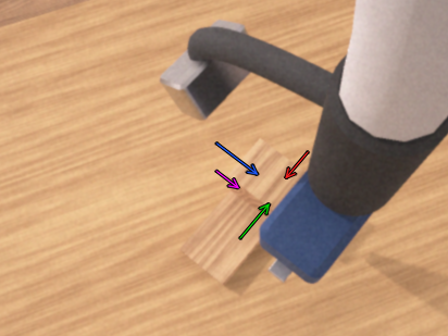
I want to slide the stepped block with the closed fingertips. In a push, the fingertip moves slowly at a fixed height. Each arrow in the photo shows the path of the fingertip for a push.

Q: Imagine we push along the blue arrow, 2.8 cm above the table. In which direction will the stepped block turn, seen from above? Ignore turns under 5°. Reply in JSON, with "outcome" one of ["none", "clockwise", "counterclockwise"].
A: {"outcome": "clockwise"}
